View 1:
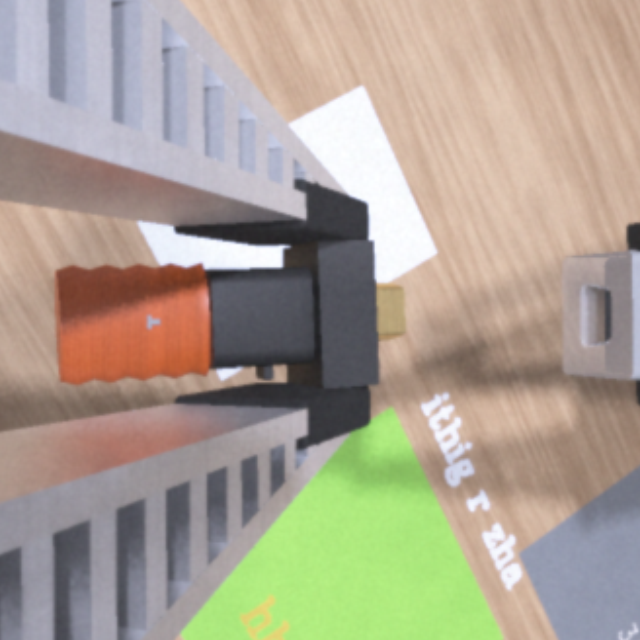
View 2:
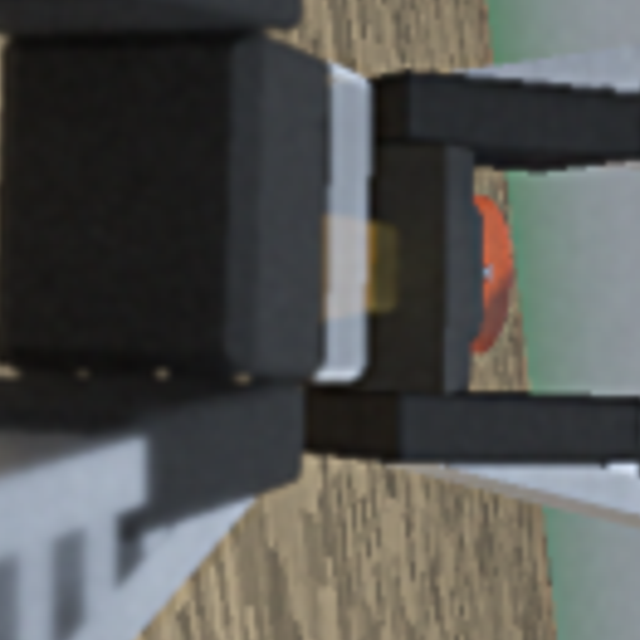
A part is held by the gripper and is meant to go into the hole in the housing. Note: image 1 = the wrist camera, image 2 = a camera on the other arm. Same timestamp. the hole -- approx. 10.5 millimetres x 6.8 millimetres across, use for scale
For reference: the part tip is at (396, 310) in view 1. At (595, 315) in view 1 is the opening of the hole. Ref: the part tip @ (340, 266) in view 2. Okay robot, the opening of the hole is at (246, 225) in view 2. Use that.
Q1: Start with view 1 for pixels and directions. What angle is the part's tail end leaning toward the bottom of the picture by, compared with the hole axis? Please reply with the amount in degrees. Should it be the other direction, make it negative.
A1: 2
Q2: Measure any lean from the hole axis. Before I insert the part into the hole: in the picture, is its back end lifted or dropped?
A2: Dropped
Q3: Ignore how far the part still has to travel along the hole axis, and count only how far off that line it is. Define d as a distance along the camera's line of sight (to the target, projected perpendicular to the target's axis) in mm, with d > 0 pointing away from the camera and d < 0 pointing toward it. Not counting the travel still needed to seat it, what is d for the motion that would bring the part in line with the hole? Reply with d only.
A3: -4
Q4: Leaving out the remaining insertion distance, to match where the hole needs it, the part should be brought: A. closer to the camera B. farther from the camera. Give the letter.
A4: A
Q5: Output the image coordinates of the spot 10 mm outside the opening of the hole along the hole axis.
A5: (548, 316)
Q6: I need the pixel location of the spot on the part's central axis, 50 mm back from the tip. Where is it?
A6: (88, 324)
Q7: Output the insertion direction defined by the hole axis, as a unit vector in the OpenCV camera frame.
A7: [0.93, -0.01, 0.37]
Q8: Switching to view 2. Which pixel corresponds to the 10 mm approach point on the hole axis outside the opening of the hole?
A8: (290, 234)
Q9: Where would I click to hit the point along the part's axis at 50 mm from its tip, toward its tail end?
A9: (477, 273)
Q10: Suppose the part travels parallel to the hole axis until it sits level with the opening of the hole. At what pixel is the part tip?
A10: (188, 239)
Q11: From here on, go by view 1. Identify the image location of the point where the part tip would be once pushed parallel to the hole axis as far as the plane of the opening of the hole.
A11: (578, 309)
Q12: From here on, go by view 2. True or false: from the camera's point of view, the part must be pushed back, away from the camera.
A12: False
